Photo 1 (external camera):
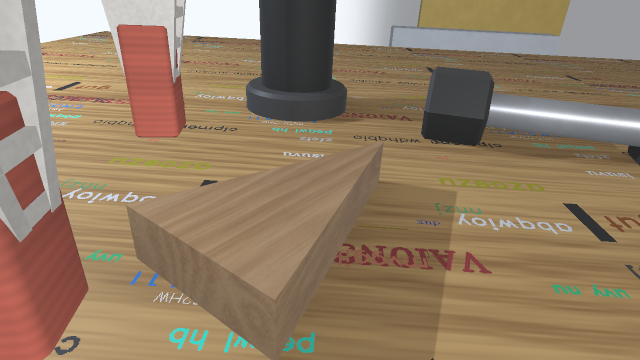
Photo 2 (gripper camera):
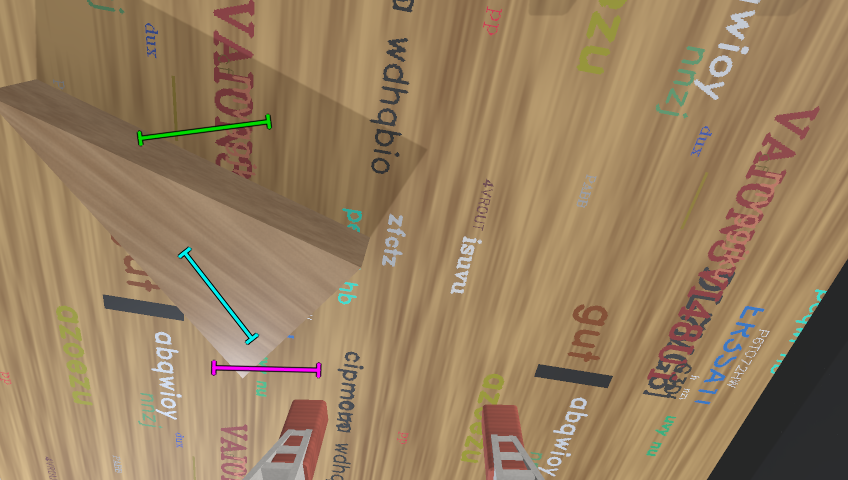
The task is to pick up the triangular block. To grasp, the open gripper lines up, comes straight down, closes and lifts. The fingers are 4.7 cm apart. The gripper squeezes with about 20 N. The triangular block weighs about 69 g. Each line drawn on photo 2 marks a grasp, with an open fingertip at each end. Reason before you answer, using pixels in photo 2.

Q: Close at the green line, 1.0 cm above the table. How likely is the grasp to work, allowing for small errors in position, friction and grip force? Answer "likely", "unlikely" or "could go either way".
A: Open fingertips: [140, 138] and [268, 121]
Way in: a finger hits the triangular block at [97, 165].
Answer: unlikely
